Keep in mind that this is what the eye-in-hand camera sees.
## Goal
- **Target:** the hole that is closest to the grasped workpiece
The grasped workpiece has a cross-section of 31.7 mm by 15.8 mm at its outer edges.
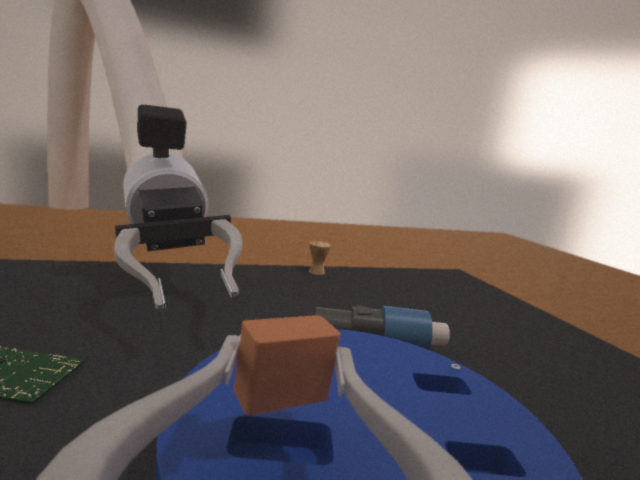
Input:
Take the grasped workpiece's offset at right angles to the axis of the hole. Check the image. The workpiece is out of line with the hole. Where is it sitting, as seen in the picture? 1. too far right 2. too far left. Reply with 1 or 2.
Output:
2

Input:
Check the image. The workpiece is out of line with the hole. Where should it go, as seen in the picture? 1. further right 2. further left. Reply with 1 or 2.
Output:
1

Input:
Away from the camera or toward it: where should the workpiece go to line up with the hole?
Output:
Toward it

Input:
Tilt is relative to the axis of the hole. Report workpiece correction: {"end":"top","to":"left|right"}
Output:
{"end":"top","to":"left"}

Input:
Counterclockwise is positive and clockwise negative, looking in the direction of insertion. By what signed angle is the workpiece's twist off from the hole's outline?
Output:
+27°

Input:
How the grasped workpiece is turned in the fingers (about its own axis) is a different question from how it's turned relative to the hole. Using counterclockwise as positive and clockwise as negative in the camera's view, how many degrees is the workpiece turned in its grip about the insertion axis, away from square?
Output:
+28°
